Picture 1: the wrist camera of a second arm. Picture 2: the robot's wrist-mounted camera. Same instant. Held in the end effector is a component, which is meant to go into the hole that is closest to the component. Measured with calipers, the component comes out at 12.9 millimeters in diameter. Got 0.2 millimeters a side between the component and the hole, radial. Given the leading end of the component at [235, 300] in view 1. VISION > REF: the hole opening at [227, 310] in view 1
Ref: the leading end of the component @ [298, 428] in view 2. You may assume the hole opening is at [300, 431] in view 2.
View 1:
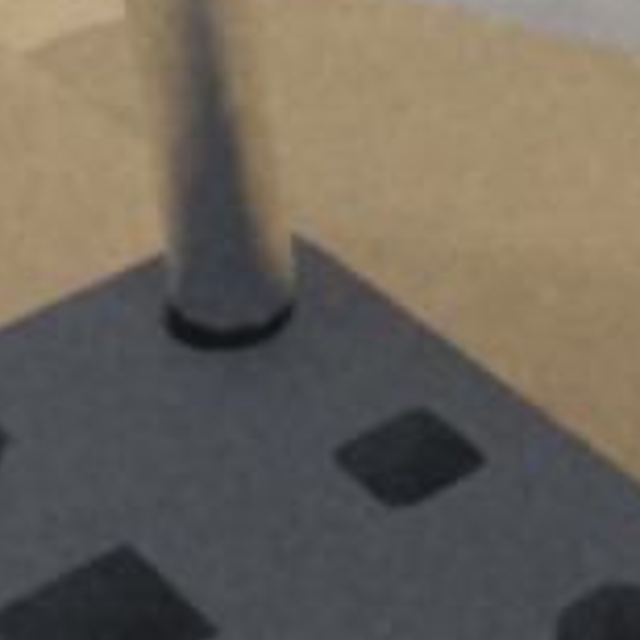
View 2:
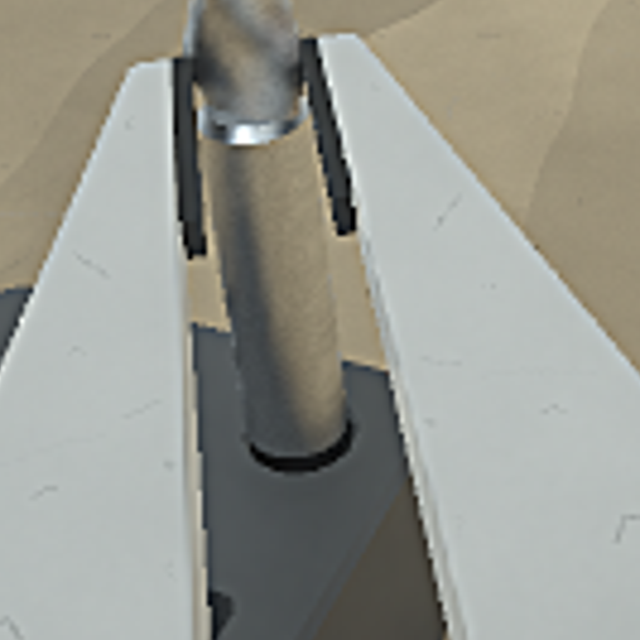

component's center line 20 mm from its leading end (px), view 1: [212, 136]
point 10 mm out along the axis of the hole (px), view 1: [216, 231]
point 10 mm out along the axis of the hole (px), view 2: [291, 370]
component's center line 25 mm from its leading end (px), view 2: [274, 267]
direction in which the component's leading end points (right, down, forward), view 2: [0.10, 0.89, 0.45]
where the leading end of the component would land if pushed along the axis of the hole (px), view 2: [299, 439]
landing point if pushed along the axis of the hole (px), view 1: [237, 313]
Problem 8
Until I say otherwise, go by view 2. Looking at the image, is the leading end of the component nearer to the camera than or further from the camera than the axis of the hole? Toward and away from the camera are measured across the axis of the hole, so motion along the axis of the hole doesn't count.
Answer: nearer
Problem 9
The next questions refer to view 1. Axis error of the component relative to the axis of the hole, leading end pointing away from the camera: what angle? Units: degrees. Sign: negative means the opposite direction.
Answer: 0
